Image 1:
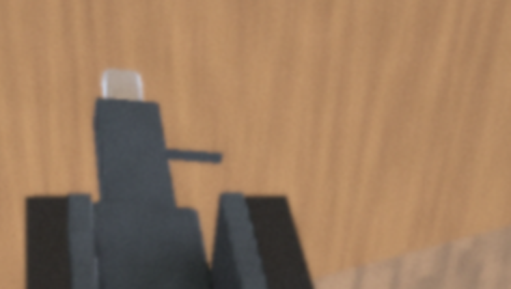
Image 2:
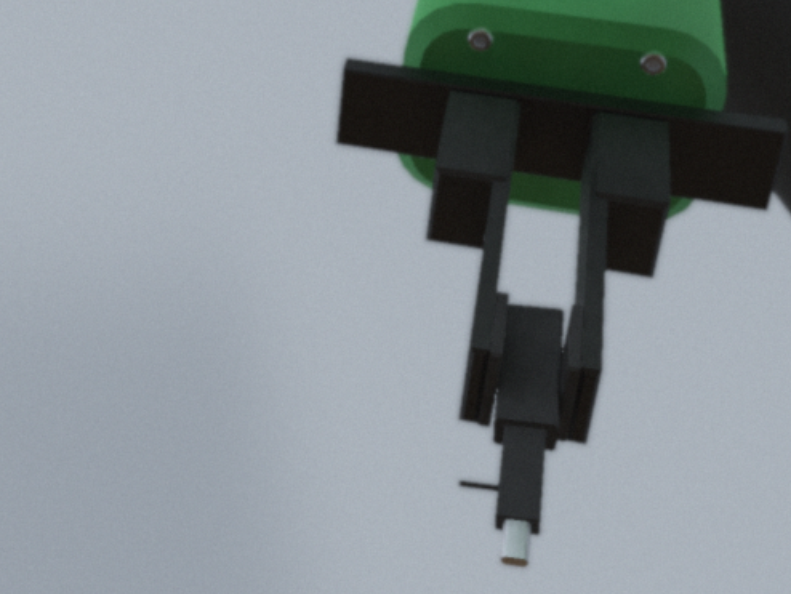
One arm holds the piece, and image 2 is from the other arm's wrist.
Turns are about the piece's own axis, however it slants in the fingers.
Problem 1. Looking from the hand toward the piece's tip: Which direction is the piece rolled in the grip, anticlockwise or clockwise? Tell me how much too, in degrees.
5.4 degrees clockwise

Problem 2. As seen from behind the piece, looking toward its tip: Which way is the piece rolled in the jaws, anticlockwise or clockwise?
clockwise
